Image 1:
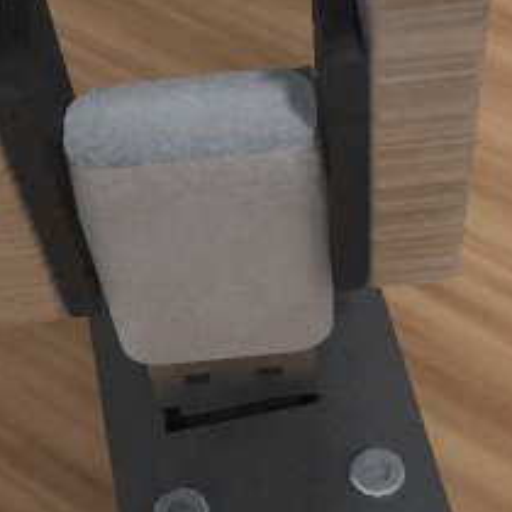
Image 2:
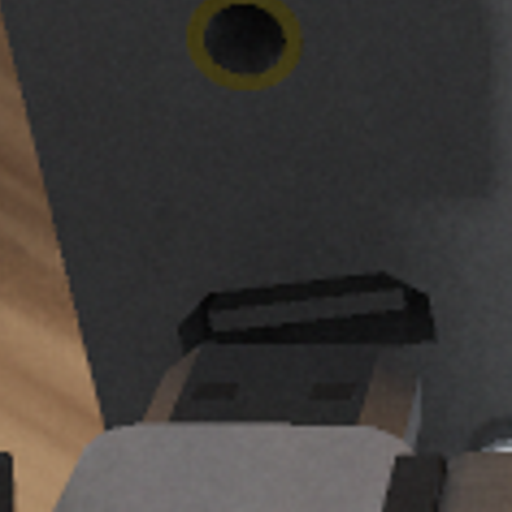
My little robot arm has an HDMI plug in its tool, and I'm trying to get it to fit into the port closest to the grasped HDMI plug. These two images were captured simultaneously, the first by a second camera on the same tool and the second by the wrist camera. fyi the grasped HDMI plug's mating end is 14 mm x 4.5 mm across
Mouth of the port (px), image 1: (238, 394)
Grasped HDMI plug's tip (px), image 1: (237, 381)
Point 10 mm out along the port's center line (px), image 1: (229, 336)
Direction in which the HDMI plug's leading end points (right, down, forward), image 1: [0.08, 0.51, 0.86]
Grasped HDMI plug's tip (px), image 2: (294, 377)
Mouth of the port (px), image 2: (304, 319)
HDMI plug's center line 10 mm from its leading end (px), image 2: (248, 505)
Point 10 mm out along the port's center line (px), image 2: (265, 448)
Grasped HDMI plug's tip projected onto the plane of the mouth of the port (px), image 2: (307, 331)
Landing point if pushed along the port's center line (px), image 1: (241, 401)
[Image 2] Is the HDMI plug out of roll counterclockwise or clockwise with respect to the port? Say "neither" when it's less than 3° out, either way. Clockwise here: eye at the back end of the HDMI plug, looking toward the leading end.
Clockwise
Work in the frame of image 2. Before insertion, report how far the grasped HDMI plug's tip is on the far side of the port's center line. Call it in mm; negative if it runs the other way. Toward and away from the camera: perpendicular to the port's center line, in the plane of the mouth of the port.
+1
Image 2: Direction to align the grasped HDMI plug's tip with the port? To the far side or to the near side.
Near side
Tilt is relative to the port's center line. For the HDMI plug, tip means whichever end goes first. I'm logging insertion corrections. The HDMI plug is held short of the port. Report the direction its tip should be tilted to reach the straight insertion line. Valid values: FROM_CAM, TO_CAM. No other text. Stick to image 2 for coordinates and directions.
TO_CAM
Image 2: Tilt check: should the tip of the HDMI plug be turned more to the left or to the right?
left
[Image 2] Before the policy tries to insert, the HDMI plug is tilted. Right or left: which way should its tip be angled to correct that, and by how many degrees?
Left, 2 degrees
